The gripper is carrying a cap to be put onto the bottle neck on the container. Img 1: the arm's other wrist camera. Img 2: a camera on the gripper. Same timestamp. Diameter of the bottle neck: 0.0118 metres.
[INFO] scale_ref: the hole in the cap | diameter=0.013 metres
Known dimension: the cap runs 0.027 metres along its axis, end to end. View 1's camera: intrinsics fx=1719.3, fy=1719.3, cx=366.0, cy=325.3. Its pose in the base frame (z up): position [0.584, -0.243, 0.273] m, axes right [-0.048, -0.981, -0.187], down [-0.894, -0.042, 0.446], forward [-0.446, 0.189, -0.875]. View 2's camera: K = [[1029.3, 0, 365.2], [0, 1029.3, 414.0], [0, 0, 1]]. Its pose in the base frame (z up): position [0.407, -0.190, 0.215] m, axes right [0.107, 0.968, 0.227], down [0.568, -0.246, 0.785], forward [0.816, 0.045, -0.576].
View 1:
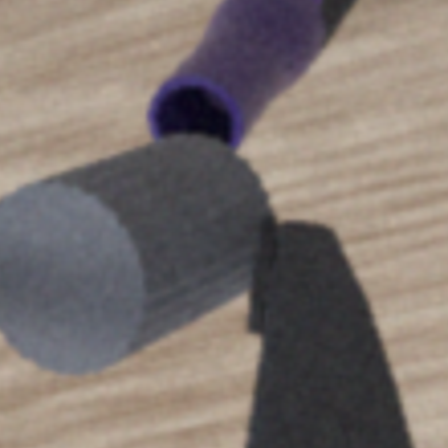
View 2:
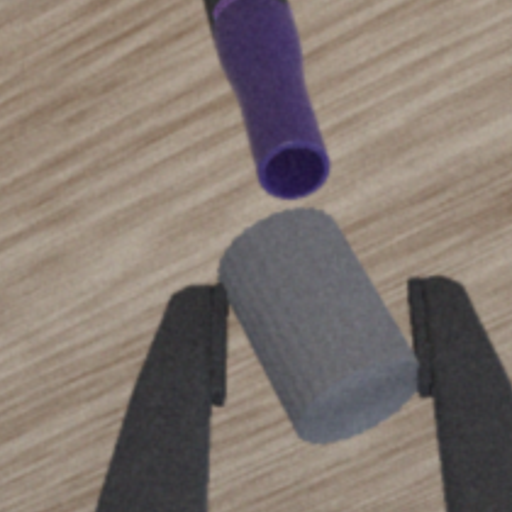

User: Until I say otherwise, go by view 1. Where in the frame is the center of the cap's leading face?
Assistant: [197, 220]
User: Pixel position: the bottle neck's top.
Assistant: [194, 123]
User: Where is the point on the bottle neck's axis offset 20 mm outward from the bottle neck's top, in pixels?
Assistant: [143, 188]
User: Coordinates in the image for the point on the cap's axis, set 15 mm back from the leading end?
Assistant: [124, 251]
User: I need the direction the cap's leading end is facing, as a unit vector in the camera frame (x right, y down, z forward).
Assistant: [0.40, -0.26, 0.88]
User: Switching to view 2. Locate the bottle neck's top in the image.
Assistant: [294, 172]
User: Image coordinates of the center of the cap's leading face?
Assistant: [278, 254]
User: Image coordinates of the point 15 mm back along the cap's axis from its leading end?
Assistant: [323, 335]
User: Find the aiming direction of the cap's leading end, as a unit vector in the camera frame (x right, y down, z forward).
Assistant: [-0.44, -0.80, 0.40]
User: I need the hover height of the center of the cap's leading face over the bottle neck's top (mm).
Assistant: 20.2
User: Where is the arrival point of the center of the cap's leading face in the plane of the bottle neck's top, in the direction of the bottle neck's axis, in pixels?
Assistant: [255, 163]
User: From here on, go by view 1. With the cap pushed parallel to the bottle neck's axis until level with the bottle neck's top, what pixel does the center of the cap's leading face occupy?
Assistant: [244, 153]
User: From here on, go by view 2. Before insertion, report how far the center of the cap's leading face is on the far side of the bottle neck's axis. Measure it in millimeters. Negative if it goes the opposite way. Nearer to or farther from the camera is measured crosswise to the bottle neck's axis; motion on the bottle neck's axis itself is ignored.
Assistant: -3.7
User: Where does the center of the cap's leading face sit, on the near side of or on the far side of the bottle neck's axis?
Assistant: Near side
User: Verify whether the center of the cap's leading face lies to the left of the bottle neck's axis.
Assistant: Yes
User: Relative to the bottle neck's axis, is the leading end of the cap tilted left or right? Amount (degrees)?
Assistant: 12.0 degrees left
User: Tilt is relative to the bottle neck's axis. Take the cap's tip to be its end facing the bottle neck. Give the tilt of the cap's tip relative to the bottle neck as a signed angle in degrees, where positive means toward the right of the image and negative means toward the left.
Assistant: -12.0°
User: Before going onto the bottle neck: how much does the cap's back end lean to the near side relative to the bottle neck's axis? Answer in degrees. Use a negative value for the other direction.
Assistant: -10.7
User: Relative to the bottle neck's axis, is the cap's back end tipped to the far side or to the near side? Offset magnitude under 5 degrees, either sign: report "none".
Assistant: Far side
